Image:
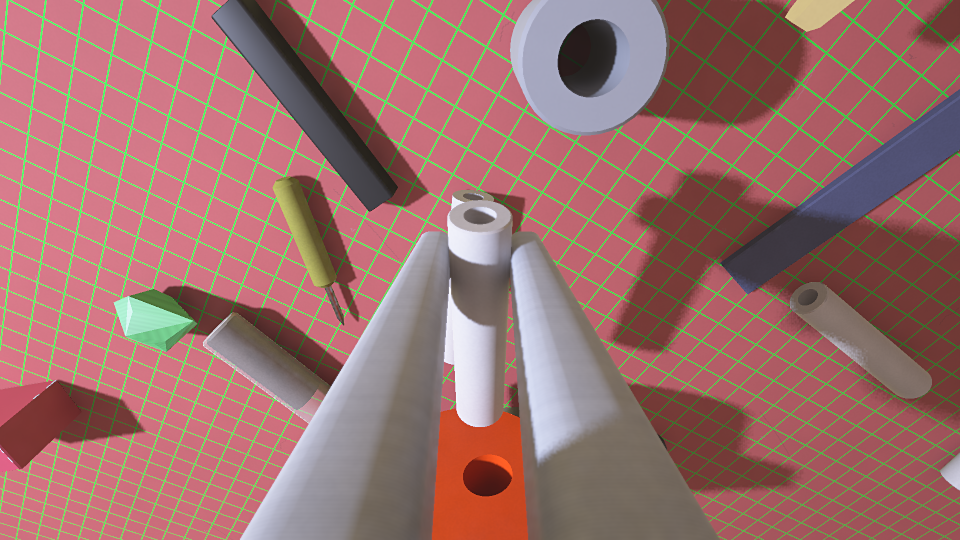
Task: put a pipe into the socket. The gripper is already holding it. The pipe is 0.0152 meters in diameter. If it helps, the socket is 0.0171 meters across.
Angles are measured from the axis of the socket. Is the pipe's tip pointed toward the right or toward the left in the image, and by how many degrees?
Toward the left, 5°

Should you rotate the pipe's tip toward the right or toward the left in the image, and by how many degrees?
Toward the right, 5°

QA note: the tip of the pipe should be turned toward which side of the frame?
Right

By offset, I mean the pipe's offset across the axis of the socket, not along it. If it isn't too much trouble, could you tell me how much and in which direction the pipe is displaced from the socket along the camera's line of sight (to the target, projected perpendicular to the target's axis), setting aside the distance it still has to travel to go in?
3.7 mm away from the camera

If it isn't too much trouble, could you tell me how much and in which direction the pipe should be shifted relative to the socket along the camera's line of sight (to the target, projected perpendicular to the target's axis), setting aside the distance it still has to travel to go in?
3.7 mm toward the camera

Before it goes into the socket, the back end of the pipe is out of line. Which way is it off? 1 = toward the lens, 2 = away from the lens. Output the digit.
1

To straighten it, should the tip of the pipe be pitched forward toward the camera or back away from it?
The tip should be pitched forward toward the camera.
